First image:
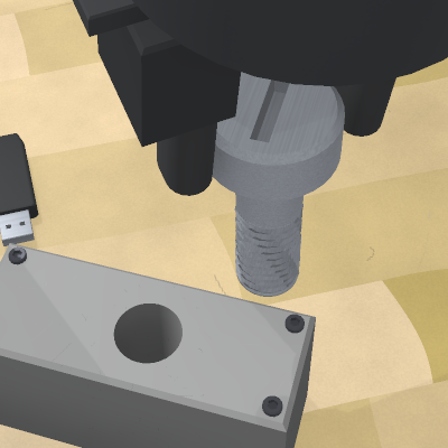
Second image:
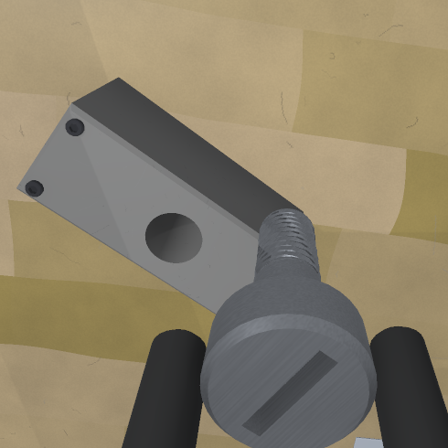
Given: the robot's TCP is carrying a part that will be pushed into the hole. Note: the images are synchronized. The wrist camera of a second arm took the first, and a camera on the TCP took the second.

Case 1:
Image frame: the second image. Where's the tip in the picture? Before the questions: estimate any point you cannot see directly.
(286, 232)
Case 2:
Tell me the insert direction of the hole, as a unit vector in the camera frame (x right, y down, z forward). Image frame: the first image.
[0.03, 0.68, 0.73]
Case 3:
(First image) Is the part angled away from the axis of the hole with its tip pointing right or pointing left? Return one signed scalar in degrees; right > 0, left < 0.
1
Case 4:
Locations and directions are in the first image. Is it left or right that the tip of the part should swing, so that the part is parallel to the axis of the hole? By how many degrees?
Left, 1°
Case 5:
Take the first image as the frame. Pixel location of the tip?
(267, 271)
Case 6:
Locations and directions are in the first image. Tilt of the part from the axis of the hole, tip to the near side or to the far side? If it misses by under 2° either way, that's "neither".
neither
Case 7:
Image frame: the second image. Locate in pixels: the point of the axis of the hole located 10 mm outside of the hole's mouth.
(167, 252)
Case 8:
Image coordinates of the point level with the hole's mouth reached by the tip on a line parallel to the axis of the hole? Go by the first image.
(266, 277)
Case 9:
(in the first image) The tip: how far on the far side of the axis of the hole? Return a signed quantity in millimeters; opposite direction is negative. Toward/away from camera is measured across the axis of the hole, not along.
19
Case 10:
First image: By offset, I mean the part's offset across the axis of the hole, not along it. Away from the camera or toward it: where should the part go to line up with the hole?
Toward it
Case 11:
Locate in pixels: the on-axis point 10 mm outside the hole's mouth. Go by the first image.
(146, 314)
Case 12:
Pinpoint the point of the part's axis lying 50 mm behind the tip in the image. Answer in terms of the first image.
(270, 166)
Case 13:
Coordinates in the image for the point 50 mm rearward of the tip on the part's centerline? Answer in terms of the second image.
(287, 321)
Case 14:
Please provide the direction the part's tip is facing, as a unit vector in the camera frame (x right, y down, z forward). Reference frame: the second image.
[0.00, -0.35, 0.94]
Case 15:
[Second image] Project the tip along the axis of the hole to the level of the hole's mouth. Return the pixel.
(286, 228)
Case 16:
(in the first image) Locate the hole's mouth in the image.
(148, 332)
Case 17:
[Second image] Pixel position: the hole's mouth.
(173, 238)
